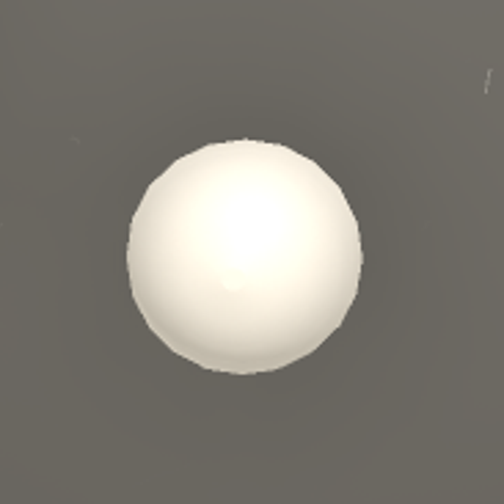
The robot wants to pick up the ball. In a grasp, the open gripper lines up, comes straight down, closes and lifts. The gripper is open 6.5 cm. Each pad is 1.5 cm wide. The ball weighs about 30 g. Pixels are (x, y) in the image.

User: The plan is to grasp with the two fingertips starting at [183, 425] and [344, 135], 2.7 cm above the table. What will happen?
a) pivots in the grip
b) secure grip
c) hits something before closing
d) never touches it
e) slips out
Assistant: b
